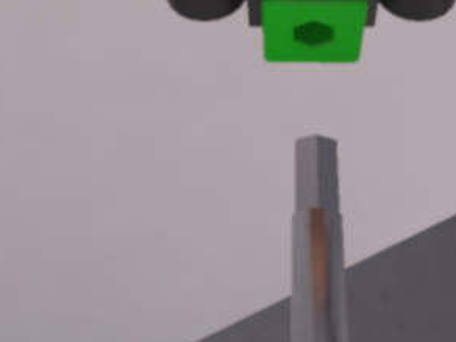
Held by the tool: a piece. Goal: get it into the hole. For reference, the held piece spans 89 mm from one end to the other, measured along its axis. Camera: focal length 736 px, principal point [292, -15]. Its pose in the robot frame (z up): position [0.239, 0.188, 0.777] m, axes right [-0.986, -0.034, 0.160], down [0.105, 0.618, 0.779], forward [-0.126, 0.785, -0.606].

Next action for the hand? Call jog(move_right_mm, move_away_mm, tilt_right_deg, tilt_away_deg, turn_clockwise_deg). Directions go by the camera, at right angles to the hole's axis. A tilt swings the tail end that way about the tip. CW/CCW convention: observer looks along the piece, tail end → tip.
jog(0.0, 0.1, 0, 0, 0)
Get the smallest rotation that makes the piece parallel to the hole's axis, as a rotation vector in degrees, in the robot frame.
[0, 0, 0]
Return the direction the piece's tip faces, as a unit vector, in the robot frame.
[-0.16, 0.00, -0.99]
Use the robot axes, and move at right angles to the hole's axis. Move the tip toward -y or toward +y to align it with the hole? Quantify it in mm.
+y, 0.1 mm
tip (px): [315, 143]
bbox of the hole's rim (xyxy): [293, 22, 333, 47]
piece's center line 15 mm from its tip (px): [317, 258]
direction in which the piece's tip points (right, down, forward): [0.00, -0.79, 0.62]
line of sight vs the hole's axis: 56°
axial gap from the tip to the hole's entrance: 17.2 mm
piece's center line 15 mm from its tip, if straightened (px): [318, 258]
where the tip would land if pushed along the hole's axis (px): [313, 35]
